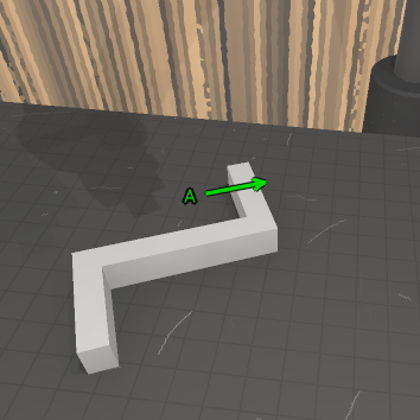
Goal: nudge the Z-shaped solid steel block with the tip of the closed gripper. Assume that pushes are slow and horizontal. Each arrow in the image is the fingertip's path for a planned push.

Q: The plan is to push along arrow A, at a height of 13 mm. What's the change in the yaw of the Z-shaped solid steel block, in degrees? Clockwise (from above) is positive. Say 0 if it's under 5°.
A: 12
